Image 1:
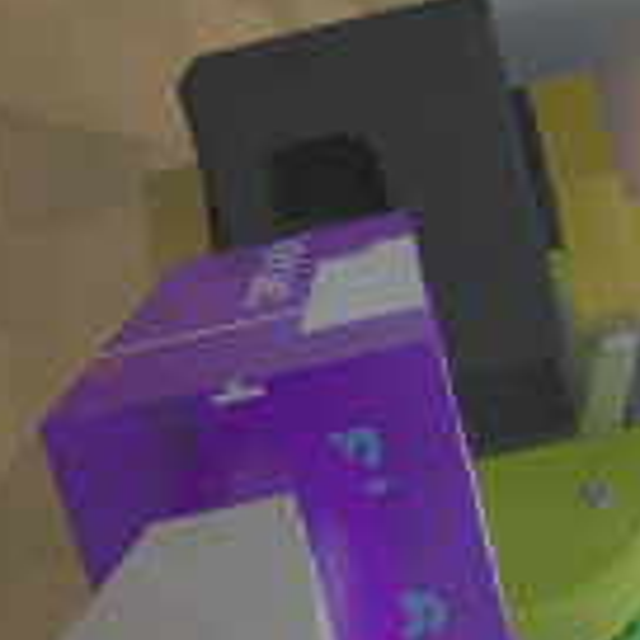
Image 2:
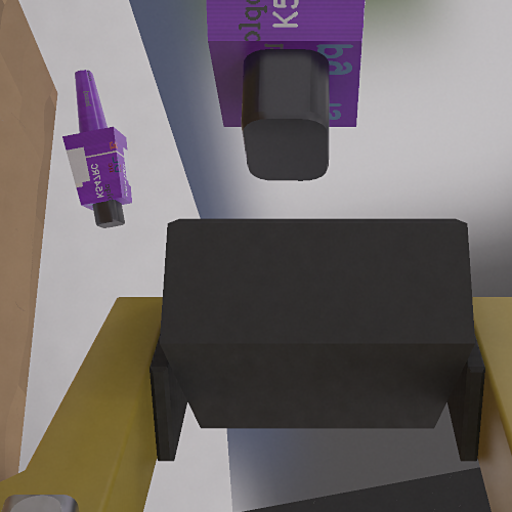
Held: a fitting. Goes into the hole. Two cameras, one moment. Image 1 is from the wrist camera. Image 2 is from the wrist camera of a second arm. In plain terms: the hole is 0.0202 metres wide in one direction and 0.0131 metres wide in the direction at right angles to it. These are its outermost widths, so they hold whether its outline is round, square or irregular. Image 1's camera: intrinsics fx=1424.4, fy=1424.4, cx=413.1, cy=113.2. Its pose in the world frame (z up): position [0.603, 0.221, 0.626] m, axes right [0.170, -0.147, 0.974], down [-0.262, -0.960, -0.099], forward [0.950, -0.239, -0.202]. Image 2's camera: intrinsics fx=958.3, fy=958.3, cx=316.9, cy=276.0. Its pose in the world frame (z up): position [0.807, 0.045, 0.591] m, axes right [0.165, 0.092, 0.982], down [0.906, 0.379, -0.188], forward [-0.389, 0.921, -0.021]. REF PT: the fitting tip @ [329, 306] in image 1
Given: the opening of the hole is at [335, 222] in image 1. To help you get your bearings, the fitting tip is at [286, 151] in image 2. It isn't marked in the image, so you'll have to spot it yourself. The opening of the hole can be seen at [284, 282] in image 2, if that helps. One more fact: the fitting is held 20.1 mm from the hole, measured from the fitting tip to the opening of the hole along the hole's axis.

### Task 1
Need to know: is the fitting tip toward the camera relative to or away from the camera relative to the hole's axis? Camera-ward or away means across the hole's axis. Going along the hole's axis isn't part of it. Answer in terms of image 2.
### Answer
toward

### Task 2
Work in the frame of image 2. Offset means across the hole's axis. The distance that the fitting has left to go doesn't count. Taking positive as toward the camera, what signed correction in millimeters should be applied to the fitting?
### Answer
-2.3 mm

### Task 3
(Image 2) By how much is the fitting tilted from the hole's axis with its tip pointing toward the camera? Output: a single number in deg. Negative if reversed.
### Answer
-1

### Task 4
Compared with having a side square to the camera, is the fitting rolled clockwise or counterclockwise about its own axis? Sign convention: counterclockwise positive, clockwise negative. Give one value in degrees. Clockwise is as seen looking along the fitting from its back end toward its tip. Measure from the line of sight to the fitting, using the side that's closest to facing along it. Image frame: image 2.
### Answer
-2
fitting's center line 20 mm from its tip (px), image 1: [316, 393]
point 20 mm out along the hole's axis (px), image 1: [323, 285]
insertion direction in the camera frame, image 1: [0.01, -0.24, 0.97]
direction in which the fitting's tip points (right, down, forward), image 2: [0.00, 0.93, -0.37]
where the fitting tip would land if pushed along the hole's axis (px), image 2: [284, 276]
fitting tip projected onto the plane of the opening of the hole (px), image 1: [340, 240]

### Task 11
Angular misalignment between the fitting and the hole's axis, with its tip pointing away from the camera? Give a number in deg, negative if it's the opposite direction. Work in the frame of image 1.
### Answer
-1

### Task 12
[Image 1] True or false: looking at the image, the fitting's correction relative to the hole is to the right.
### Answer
False

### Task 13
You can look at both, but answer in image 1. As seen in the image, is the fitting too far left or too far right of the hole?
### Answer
Too far right
